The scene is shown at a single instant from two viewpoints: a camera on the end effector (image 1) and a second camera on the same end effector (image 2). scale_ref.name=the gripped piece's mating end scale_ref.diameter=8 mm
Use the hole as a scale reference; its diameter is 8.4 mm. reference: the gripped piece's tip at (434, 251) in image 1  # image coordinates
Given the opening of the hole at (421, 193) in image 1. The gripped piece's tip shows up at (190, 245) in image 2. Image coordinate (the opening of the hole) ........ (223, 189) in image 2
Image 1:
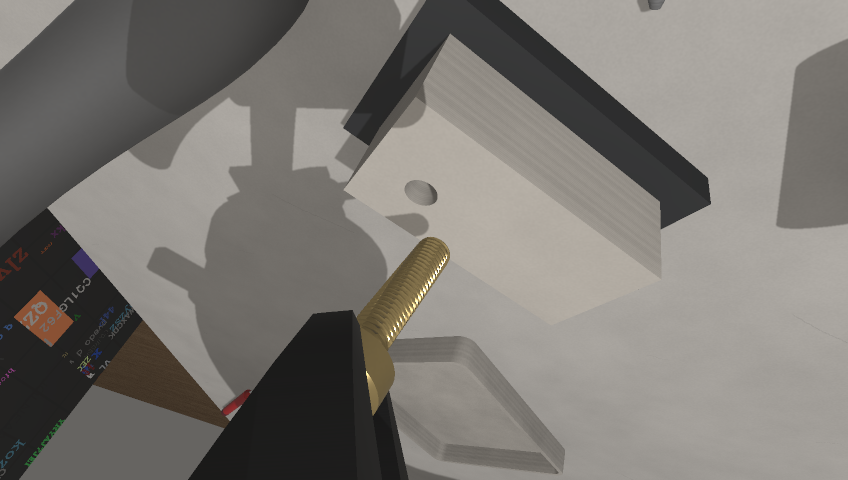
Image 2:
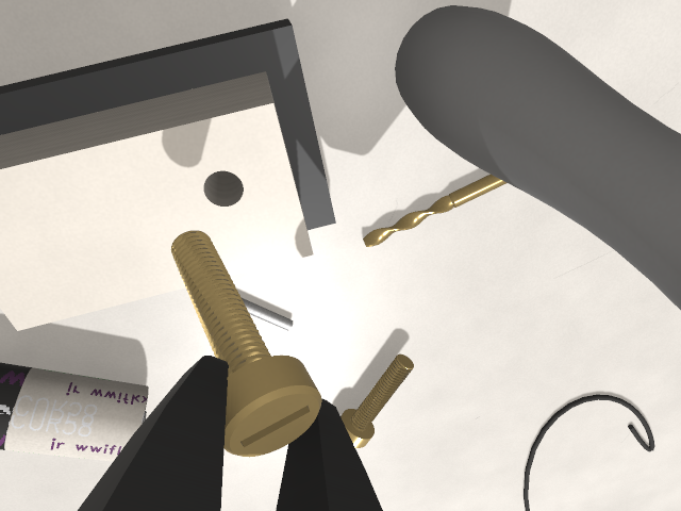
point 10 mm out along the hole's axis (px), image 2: (223, 210)
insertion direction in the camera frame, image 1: [0.28, -0.73, 0.62]
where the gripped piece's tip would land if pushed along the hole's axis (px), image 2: (195, 209)
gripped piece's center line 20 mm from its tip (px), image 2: (224, 315)
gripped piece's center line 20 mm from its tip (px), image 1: (395, 302)
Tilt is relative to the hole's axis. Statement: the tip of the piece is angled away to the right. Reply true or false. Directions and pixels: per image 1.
true
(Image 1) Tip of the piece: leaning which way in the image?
Right
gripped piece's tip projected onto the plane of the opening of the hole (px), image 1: (451, 203)
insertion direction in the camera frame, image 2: [-0.18, -0.55, 0.82]
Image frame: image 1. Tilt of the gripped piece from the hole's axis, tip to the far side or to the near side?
far side
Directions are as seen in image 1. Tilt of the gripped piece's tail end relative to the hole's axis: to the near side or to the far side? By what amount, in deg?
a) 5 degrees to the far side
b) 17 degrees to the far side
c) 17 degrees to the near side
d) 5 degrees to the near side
c
